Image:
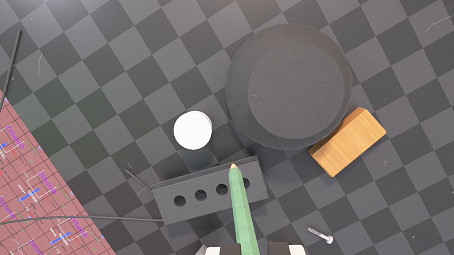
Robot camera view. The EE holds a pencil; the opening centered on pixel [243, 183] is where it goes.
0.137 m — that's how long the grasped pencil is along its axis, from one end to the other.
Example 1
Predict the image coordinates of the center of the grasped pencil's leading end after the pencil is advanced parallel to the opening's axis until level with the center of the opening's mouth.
[234, 148]
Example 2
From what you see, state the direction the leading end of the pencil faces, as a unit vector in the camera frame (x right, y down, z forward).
[-0.04, -0.25, 0.97]
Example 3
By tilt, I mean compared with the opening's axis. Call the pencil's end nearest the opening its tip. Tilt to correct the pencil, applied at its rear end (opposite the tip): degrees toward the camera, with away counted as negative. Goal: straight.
4°
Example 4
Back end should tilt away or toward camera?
toward
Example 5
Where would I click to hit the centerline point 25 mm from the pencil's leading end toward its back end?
[235, 178]
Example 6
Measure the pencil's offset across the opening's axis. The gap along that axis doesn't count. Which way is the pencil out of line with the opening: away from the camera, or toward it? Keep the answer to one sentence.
It is out of line toward the camera.
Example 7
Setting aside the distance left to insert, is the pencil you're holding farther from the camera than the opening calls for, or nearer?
Nearer
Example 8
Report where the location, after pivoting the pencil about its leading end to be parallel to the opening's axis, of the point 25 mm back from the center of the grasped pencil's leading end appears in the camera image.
[231, 175]
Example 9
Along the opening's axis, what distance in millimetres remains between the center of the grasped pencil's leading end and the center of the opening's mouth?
40.7 mm
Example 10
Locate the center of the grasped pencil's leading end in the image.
[232, 163]
